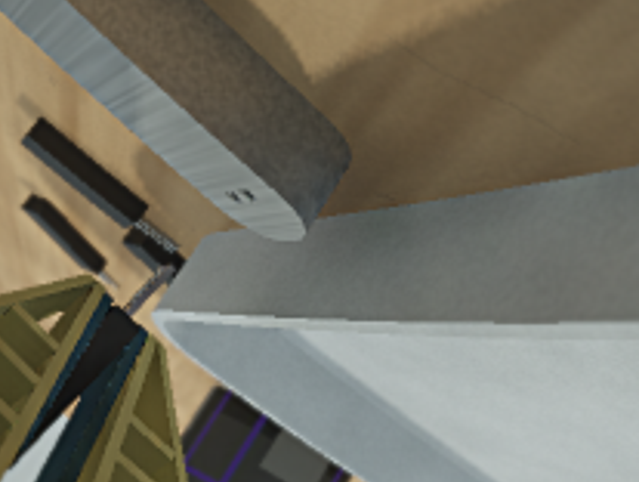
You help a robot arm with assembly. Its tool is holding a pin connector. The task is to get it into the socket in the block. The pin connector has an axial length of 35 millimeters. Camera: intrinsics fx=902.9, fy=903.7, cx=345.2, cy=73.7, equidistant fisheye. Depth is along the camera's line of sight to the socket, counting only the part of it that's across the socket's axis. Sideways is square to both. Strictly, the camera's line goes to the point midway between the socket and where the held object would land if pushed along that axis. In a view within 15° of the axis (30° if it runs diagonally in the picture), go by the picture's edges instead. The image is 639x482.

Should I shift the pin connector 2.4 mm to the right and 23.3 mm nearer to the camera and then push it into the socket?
No. Swing the pin connector's tail end 8 degrees to the right, pivoting on its tip. Roll it 6 degrees clockwise, as seen from its tail end. Then make that move, and guide it straight in.
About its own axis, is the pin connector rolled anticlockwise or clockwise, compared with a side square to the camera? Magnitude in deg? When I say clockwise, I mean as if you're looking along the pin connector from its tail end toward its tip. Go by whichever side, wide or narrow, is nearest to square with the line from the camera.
Can't tell exactly from this view: somewhere between 18 degrees clockwise and 25 degrees anticlockwise. A closer look or another angle would help.
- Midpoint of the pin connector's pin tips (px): (168, 267)
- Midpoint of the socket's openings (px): (241, 196)
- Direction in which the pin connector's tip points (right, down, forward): [0.59, -0.63, 0.50]
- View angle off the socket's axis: 70 degrees
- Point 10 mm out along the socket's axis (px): (192, 267)
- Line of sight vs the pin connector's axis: 77 degrees
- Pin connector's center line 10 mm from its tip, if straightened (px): (127, 327)
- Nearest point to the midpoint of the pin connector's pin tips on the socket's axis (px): (212, 238)
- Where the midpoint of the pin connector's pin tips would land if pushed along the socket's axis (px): (192, 232)
